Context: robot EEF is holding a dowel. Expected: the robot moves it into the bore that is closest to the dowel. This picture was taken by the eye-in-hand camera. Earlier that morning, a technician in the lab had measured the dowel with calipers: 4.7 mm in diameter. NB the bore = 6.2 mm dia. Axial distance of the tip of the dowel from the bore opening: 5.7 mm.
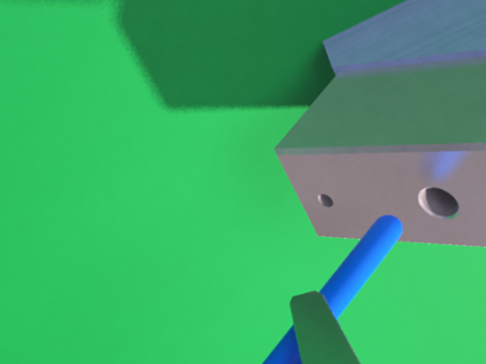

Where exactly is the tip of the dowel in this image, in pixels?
(394, 220)

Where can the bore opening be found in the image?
(438, 203)

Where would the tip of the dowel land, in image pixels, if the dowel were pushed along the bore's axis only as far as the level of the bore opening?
(410, 198)

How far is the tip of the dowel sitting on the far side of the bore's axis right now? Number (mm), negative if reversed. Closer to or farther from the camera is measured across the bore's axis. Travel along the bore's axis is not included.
2

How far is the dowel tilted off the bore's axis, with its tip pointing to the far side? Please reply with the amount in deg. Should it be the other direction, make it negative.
4

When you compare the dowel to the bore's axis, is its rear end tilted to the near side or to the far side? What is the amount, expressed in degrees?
4° to the near side
